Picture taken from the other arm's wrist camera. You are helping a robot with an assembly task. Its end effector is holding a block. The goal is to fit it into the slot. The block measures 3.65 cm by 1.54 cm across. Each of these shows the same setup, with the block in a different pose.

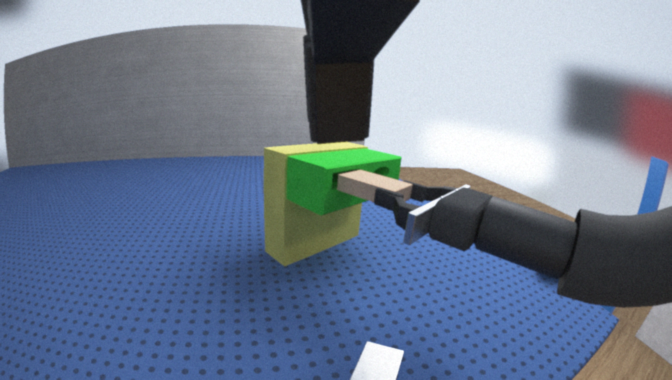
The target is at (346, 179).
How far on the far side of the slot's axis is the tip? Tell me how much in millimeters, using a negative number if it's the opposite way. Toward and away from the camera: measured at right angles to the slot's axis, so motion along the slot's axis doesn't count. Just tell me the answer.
2.2

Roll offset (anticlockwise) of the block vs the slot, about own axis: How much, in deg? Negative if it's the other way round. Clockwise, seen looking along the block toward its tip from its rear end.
0.0

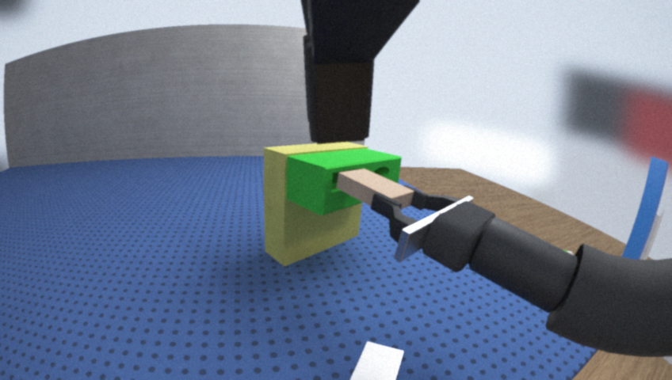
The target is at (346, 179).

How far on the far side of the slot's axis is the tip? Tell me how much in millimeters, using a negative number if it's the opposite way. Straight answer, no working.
-3.5

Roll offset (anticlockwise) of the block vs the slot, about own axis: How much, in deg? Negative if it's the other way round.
0.0

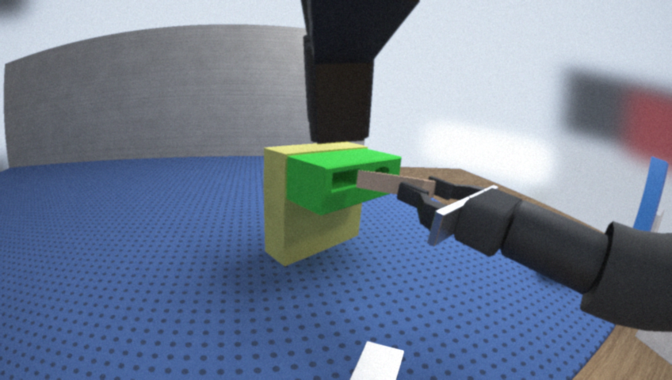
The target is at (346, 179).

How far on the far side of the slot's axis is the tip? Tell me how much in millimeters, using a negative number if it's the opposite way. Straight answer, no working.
-1.8

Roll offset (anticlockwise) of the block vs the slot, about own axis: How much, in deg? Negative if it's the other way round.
-11.3

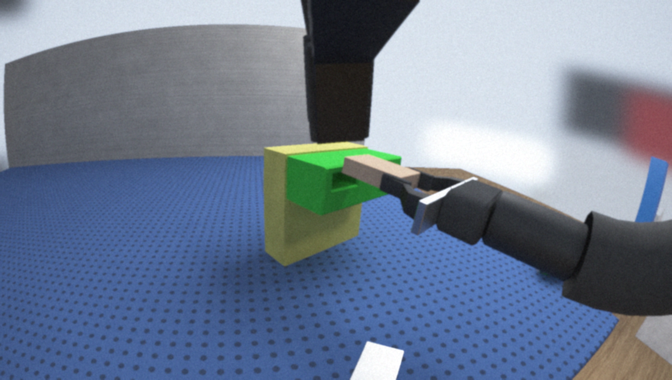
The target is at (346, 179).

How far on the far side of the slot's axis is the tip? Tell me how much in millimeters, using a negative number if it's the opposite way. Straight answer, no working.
-4.1

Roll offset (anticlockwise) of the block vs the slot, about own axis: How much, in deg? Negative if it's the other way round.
-0.5

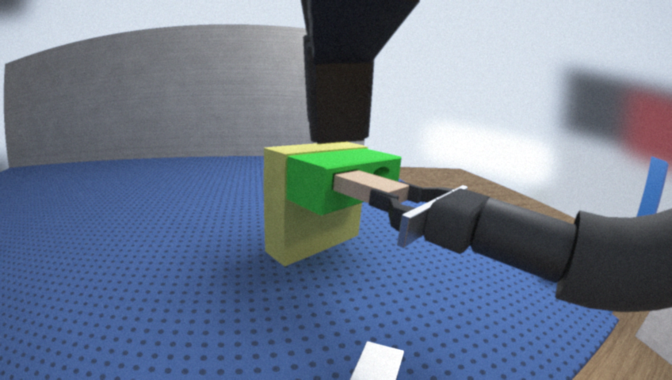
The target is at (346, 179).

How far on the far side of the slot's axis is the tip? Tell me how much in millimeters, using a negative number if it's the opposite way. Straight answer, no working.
0.0

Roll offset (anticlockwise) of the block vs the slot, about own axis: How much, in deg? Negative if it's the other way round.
0.0

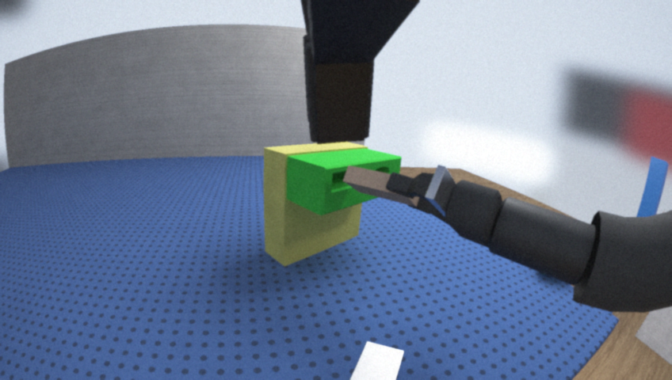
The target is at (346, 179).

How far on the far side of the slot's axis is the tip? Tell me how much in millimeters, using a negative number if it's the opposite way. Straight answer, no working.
-7.7

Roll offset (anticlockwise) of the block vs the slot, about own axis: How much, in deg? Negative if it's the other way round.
-29.0

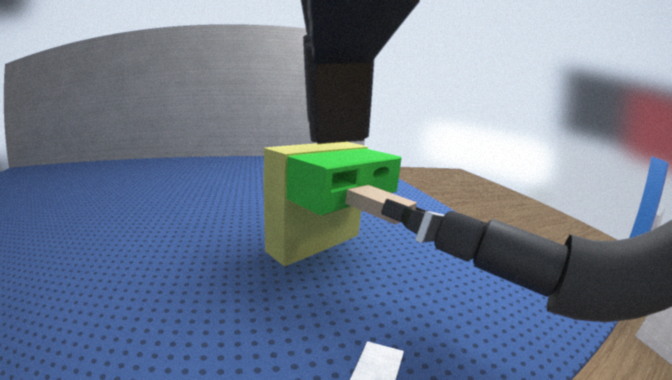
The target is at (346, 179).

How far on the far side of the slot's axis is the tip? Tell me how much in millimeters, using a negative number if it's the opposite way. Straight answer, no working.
21.3

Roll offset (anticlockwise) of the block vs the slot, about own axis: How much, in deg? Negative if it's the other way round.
-2.7
